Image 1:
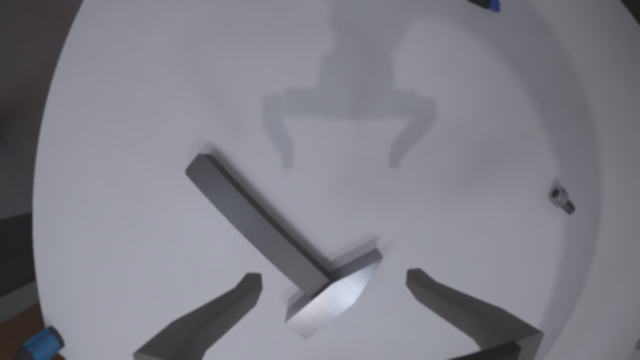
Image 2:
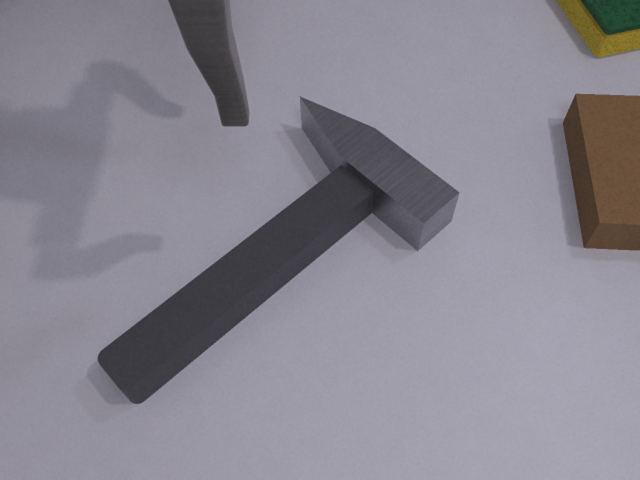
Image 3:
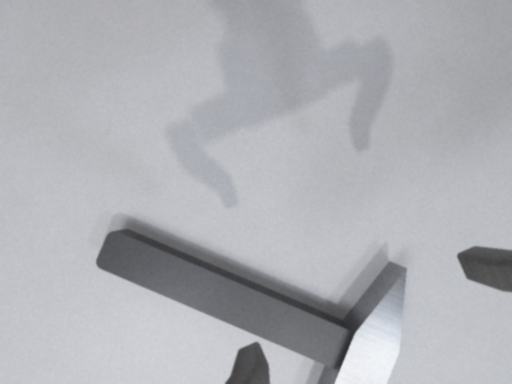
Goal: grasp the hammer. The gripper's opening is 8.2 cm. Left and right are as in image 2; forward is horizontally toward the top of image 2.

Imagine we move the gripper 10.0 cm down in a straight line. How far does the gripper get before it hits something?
About 9.6 cm
